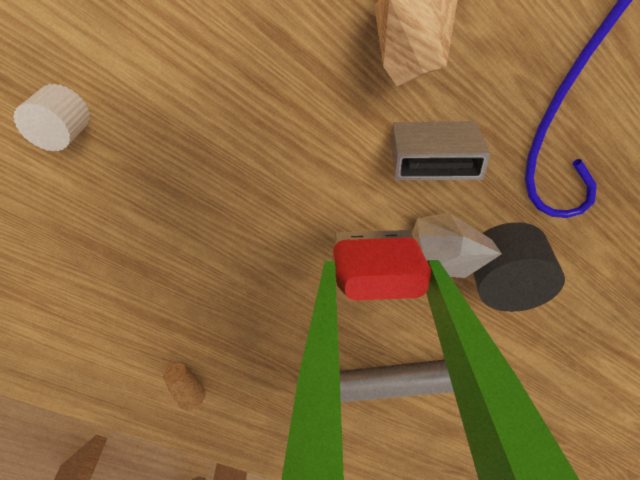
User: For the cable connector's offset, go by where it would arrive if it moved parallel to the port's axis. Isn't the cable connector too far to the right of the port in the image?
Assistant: No
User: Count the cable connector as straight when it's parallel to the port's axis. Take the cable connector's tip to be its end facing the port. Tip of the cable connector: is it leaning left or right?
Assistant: Left.
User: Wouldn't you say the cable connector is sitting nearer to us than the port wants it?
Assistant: No
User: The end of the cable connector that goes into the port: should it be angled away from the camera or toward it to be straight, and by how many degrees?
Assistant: Toward the camera, 13°
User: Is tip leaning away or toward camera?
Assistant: away
